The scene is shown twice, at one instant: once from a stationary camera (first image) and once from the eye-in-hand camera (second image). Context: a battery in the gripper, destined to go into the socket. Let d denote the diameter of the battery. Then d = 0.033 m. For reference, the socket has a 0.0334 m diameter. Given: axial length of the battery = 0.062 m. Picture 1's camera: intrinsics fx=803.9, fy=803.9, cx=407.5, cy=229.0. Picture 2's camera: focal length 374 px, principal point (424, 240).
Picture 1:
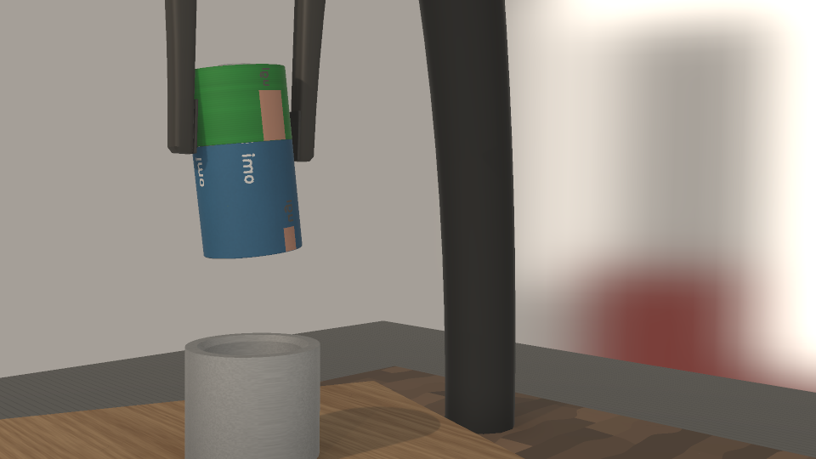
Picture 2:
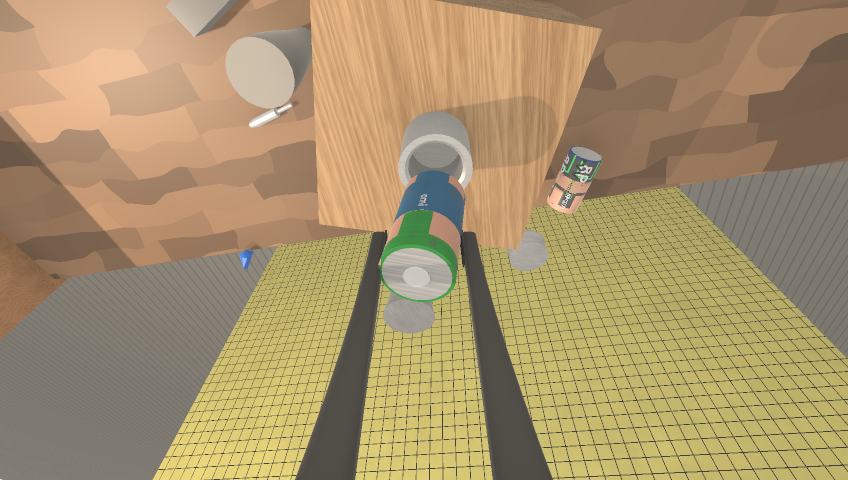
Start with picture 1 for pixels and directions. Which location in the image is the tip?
(253, 251)

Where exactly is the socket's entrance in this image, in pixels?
(253, 344)

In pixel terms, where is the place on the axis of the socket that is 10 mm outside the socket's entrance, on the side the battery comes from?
(253, 315)

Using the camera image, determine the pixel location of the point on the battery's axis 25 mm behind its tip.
(246, 177)

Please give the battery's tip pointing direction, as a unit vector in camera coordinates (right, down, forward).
[0.08, 0.99, 0.12]

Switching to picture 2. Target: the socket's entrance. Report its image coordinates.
(435, 169)

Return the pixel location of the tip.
(434, 197)

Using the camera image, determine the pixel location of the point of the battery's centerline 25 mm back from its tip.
(428, 224)

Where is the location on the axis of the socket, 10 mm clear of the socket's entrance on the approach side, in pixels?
(435, 177)

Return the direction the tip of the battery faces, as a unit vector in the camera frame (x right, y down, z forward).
[0.15, -0.62, 0.77]

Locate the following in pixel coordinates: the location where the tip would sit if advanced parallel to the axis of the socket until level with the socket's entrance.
(435, 169)

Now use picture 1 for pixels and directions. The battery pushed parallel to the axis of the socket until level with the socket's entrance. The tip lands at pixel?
(253, 344)

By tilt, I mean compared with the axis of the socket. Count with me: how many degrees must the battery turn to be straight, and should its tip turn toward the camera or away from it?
3 degrees, toward the camera.

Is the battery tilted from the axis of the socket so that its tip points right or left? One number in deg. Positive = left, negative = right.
-6

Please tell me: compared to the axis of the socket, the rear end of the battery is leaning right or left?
left
